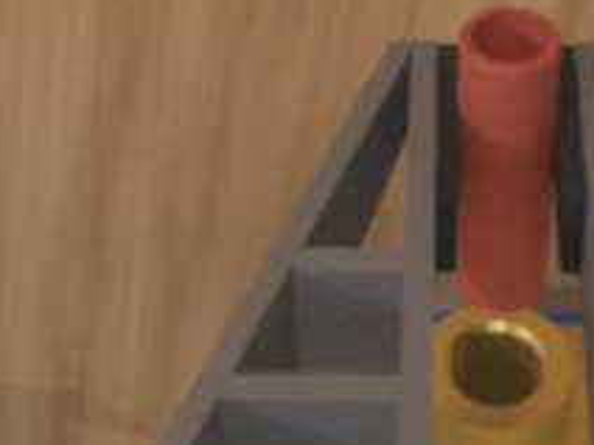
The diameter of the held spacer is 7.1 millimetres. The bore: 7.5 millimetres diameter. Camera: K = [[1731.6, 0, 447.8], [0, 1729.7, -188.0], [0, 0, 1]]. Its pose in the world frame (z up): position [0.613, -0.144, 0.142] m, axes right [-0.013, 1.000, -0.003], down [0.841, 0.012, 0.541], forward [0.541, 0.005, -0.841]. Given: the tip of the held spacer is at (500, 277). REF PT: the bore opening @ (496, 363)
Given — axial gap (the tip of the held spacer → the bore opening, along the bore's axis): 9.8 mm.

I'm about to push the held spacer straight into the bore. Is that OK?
Yes. It's lined up and straight, so push it straight in.
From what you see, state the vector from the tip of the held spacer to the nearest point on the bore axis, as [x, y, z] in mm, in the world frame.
[0.0, 0.0, 0.1]
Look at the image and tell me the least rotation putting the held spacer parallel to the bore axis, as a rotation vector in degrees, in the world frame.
[0, 0, 0]
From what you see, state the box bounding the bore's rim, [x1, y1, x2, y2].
[450, 327, 543, 402]
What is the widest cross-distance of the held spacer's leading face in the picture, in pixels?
93 px
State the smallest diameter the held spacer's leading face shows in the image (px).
71 px
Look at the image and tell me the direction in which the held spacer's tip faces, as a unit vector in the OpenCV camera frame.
[-0.01, 0.84, 0.54]
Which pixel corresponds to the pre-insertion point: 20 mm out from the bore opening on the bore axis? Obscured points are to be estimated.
(504, 181)
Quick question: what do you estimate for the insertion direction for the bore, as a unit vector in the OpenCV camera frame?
[-0.01, 0.84, 0.54]
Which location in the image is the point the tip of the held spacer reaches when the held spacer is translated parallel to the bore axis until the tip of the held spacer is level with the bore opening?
(496, 363)
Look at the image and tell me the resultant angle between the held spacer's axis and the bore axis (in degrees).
0°
